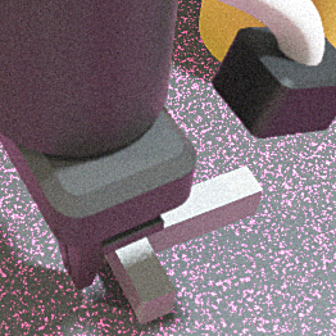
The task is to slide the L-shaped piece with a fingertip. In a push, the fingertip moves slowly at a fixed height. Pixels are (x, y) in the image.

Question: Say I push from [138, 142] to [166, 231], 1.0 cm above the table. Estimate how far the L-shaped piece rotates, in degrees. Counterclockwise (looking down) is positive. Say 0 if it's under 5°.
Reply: 0
